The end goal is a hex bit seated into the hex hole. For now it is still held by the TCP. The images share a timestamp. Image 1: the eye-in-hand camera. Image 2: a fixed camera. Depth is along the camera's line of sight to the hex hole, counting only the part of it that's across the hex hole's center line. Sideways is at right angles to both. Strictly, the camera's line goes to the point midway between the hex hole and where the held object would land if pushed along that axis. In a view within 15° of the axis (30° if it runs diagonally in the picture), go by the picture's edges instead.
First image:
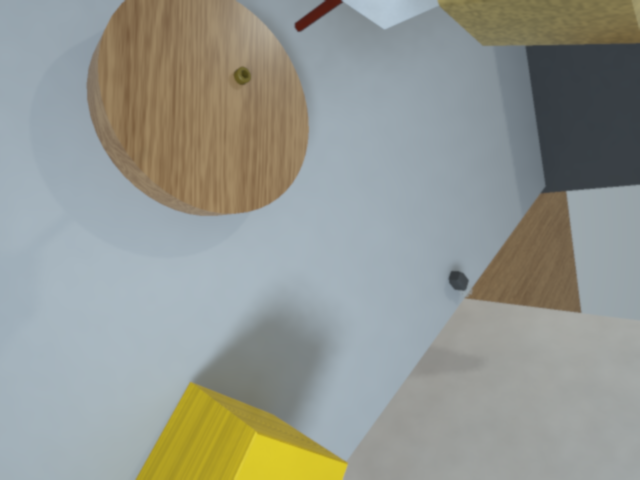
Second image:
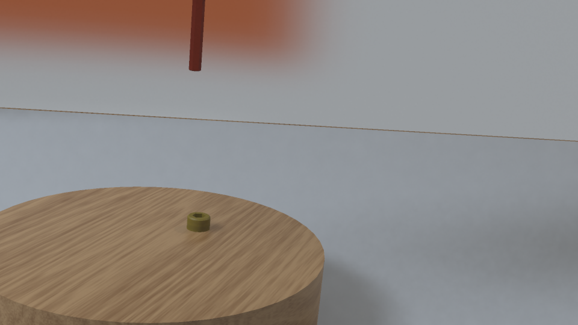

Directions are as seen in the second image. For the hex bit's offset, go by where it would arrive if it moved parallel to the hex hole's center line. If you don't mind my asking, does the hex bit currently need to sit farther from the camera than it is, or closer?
closer
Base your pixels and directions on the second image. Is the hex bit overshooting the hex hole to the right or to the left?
left
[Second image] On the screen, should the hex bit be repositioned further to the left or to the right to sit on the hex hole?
It should be repositioned further to the right.
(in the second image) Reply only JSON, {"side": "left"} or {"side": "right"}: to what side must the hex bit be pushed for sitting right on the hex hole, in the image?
{"side": "right"}
